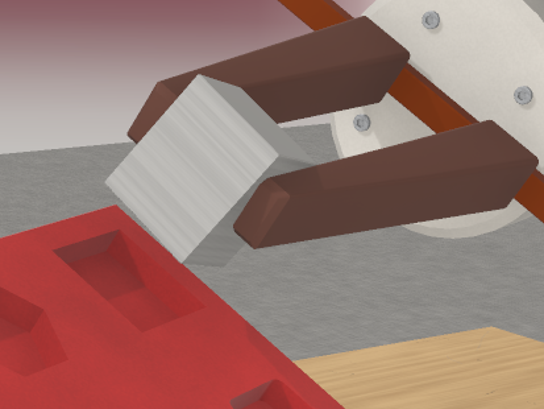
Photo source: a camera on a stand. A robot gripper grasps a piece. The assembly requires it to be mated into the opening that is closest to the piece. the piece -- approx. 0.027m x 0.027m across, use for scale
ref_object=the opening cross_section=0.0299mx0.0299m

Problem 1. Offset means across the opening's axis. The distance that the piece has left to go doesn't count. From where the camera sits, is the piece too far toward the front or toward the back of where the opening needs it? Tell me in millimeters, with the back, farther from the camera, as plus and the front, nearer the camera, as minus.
+1.3 mm
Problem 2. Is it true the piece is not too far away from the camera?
No
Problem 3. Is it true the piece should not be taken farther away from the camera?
Yes
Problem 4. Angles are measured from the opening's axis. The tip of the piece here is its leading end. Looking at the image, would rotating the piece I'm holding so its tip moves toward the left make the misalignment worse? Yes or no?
Yes
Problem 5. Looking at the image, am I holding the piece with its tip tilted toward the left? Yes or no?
Yes
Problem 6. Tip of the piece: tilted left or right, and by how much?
Left by 9.4°
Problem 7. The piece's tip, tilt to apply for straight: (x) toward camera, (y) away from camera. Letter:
y
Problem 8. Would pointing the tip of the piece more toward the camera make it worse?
Yes
